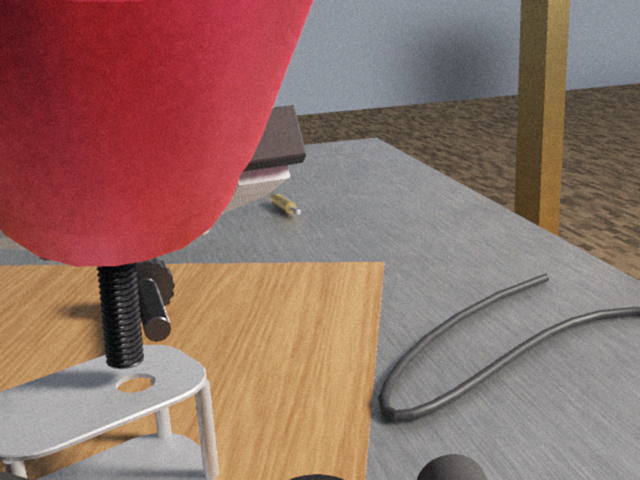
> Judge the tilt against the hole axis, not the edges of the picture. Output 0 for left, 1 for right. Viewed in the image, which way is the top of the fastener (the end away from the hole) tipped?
1
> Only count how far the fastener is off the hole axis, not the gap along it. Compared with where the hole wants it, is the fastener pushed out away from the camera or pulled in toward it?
Pushed out
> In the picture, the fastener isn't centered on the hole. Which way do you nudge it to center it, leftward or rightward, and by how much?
Rightward, 2 mm
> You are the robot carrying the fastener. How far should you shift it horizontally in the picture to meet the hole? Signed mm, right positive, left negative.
+2 mm
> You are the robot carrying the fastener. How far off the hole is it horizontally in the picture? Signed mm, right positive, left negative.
-2 mm
